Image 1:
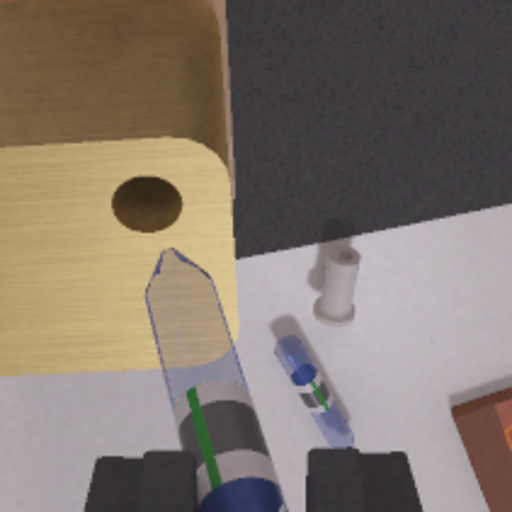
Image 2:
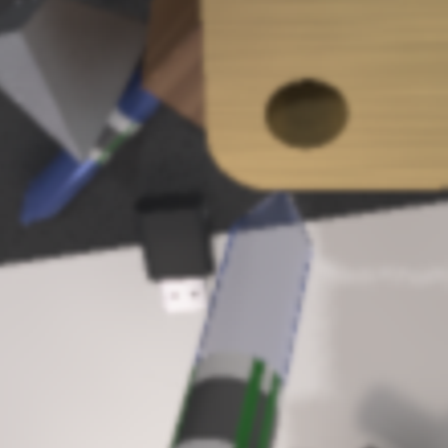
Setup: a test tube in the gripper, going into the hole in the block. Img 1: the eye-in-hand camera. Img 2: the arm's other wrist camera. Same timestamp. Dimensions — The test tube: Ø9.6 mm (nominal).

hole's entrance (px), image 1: [147, 204]
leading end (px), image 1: [169, 254]
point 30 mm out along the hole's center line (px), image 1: [143, 340]
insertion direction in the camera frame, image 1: [-0.09, -0.55, 0.83]
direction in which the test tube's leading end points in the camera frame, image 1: [-0.25, -0.53, 0.81]
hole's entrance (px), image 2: [306, 114]
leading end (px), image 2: [281, 199]
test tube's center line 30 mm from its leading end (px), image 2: [237, 383]
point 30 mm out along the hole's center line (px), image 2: [317, 273]
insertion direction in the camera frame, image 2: [0.00, -0.55, 0.84]
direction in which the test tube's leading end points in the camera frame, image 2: [0.17, -0.54, 0.82]
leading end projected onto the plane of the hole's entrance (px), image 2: [278, 127]
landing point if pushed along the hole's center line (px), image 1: [169, 192]
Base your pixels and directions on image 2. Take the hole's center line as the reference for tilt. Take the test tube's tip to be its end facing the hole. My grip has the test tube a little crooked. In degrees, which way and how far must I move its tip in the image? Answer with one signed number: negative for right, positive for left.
9.7°
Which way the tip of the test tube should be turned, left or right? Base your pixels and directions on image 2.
It should be turned to the left.
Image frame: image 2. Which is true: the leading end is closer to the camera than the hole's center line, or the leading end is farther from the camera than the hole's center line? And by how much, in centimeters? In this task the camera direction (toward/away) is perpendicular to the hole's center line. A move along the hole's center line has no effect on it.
farther, 0.18 cm
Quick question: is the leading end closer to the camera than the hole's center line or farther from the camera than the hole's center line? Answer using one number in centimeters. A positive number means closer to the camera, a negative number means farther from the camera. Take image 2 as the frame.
-0.18
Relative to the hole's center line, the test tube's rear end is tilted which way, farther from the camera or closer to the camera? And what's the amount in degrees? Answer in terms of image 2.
closer, 0.7°
